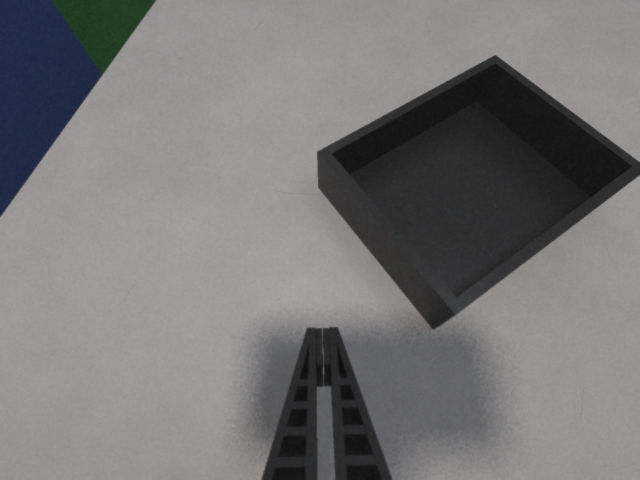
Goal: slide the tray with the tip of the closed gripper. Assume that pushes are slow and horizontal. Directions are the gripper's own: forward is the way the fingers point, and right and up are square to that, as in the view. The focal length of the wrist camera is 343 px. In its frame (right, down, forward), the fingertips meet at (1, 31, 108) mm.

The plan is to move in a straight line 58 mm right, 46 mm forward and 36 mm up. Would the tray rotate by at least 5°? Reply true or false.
false

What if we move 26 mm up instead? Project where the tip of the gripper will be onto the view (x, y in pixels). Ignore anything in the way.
(320, 267)
